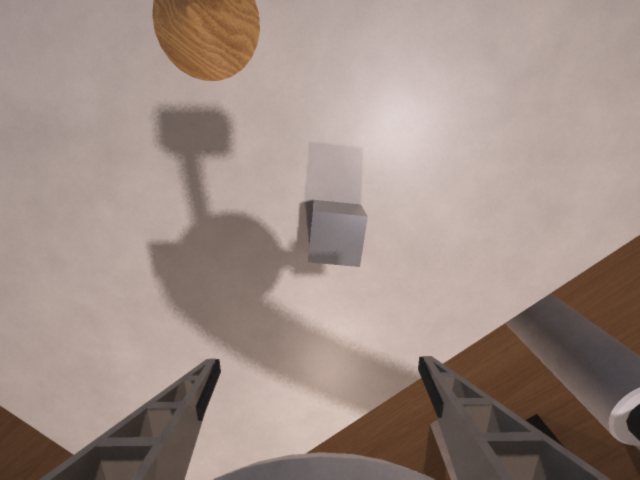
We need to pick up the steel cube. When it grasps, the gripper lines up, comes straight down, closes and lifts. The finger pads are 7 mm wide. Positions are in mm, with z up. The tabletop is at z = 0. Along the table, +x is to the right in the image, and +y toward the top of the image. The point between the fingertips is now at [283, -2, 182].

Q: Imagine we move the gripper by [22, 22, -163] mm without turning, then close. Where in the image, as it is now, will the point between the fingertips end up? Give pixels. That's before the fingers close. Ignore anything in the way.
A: [343, 219]

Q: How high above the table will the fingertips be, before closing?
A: 19 mm

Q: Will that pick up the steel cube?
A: Yes.

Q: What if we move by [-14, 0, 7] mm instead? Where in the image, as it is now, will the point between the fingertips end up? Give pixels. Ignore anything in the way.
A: [285, 374]

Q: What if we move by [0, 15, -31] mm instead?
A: [319, 299]

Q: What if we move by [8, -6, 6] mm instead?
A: [337, 386]

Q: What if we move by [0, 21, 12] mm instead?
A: [319, 339]

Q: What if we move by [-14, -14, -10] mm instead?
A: [289, 375]

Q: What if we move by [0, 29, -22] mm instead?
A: [319, 282]

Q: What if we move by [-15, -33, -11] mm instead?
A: [288, 405]

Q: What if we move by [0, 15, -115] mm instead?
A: [318, 245]
